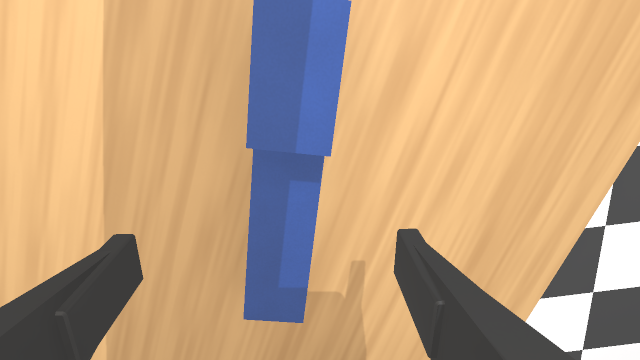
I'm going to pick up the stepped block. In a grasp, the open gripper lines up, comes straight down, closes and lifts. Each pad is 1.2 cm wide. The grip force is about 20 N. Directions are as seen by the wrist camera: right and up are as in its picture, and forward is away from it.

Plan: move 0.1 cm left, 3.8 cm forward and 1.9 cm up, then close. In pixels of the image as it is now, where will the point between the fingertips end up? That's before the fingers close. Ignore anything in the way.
[281, 185]

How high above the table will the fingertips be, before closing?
0.9 cm

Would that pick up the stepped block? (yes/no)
yes
